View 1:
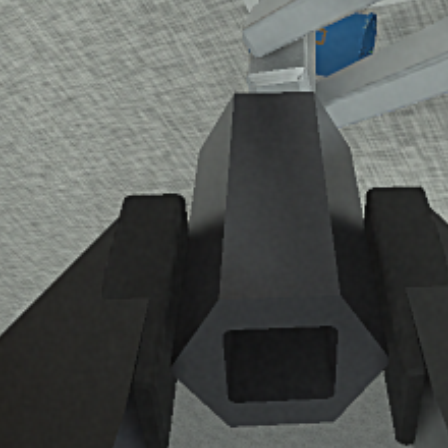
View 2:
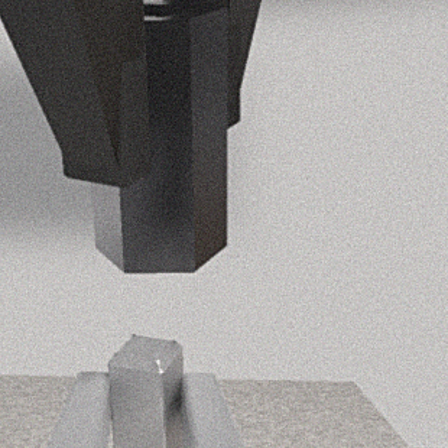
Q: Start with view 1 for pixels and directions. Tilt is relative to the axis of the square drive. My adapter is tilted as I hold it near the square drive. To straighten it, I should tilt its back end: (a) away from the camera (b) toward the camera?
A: a
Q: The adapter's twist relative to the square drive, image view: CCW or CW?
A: CW
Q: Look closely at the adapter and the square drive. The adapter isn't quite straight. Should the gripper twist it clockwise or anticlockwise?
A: anticlockwise
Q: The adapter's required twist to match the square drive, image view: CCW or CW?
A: CCW
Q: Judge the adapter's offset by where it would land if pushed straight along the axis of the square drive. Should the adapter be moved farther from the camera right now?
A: Yes
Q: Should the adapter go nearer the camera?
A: No
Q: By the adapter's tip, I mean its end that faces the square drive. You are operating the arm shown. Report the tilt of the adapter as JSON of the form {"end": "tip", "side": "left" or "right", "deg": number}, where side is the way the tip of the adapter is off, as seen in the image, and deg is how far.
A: {"end": "tip", "side": "left", "deg": 3.5}
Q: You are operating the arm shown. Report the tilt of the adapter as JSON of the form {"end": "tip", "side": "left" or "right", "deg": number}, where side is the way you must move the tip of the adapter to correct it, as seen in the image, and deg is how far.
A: {"end": "tip", "side": "right", "deg": 3.5}
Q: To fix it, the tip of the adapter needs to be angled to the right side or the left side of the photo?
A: It needs to be angled to the right side.
